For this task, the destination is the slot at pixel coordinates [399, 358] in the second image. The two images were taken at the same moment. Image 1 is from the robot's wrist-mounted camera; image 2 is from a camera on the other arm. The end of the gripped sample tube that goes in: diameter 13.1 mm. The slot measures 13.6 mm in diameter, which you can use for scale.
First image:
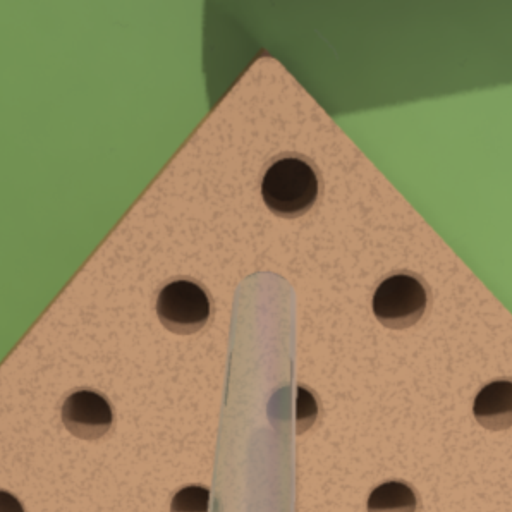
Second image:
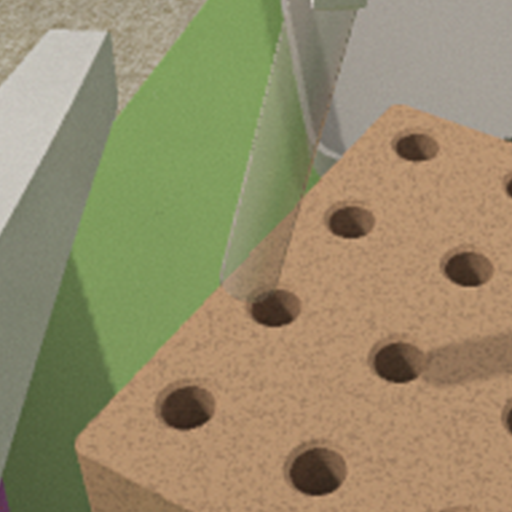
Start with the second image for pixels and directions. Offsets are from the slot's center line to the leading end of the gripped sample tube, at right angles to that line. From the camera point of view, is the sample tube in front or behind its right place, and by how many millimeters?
In front, 12 mm
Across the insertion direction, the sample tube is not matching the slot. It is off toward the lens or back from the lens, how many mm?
Toward the lens, 12 mm.
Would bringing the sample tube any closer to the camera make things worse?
Yes
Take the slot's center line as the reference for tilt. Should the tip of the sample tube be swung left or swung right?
It should be swung right.
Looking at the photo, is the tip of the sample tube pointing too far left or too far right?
It's pointing too far left.
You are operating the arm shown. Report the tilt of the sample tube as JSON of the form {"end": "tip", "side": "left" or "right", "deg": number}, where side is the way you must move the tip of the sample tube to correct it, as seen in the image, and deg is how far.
{"end": "tip", "side": "right", "deg": 15}
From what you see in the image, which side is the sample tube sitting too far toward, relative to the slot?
The left
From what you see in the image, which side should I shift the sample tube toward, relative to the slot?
The right
